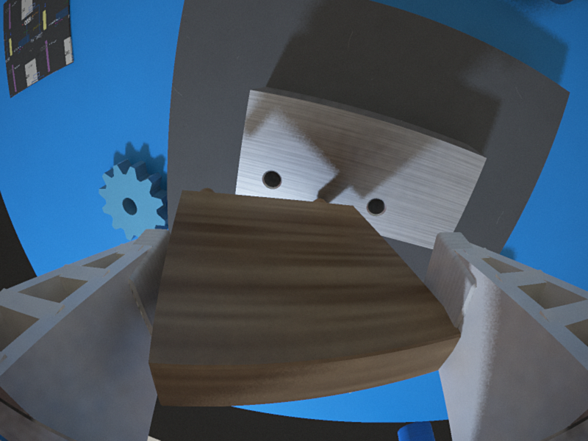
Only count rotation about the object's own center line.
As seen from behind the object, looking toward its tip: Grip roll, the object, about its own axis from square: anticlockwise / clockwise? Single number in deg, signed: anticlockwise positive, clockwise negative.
-12

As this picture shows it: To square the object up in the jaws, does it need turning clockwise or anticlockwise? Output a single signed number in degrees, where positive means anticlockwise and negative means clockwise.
12
